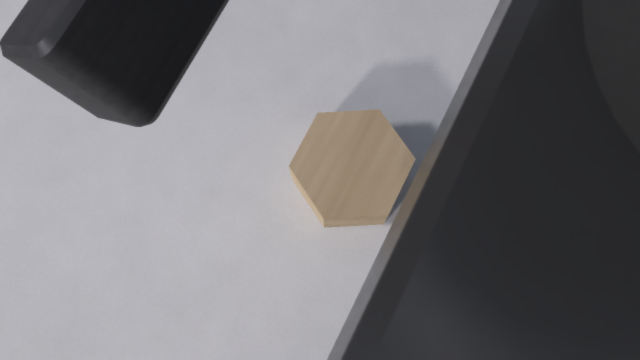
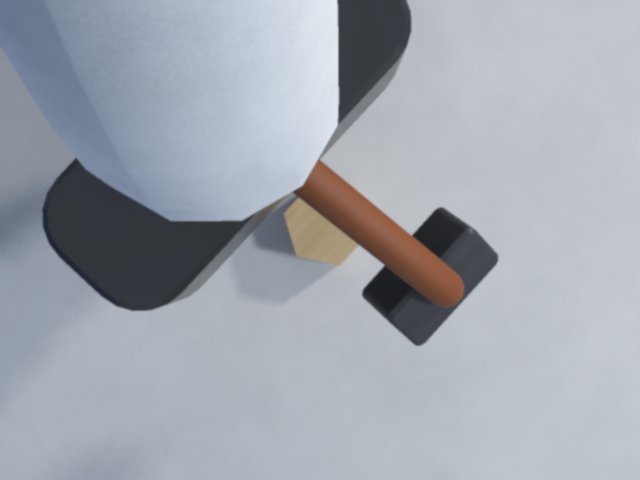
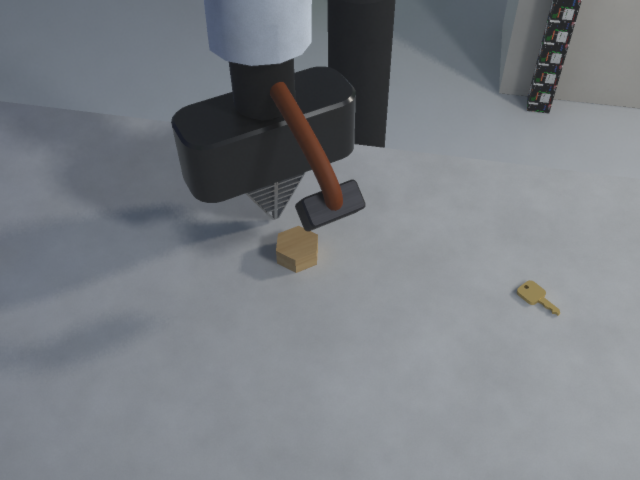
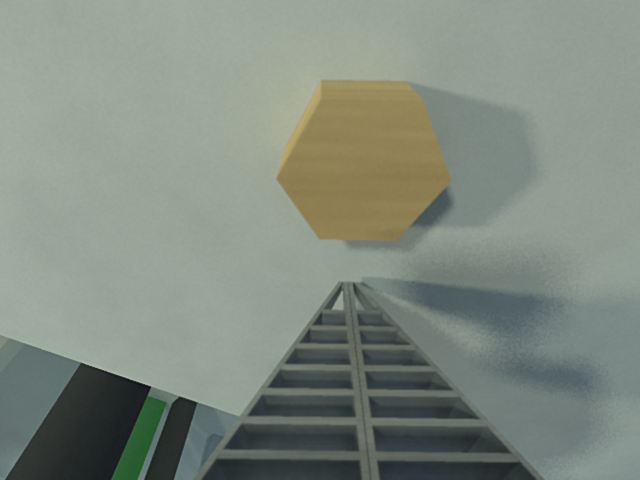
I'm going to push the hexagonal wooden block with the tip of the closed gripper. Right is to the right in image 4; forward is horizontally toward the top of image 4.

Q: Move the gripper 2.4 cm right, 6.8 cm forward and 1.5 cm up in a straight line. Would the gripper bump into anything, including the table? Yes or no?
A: Yes
